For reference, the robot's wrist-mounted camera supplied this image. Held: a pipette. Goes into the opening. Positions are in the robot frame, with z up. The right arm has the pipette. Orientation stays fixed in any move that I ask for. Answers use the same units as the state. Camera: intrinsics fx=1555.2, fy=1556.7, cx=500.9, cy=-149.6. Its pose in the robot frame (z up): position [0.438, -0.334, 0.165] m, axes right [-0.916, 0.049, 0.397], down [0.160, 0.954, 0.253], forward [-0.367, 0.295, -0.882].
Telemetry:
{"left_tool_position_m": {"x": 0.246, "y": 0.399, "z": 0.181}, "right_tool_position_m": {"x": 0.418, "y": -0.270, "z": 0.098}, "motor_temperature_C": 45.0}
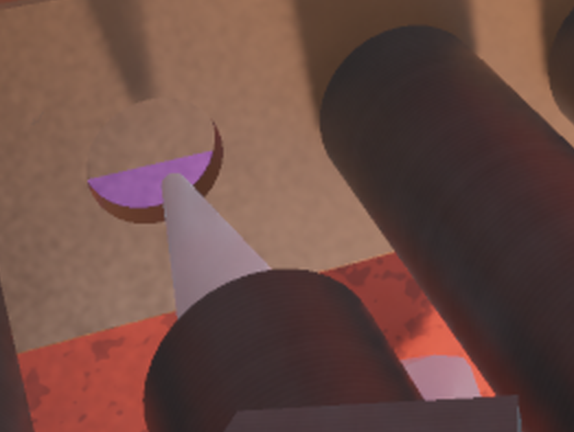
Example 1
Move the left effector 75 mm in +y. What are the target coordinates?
{"x": 0.246, "y": 0.474, "z": 0.181}

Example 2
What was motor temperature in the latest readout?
45.0 C

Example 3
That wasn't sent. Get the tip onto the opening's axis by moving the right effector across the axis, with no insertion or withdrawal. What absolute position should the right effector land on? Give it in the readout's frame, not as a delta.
{"x": 0.418, "y": -0.270, "z": 0.098}
